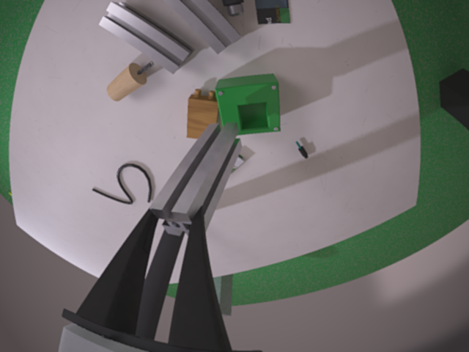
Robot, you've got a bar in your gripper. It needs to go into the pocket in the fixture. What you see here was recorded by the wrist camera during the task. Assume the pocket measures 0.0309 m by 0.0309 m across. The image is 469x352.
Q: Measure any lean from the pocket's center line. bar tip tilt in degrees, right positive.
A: 14

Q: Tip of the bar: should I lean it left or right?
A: Left.

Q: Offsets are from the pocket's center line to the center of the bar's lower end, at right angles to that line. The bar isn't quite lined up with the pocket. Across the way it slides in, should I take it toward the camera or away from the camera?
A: toward

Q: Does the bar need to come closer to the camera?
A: Yes.

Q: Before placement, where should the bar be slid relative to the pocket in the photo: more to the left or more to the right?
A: It should be slid more to the right.

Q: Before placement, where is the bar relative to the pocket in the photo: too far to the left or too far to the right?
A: It's too far to the left.

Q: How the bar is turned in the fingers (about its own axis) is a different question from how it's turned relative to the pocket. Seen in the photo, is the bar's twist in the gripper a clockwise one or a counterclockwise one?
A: It's a counterclockwise twist.
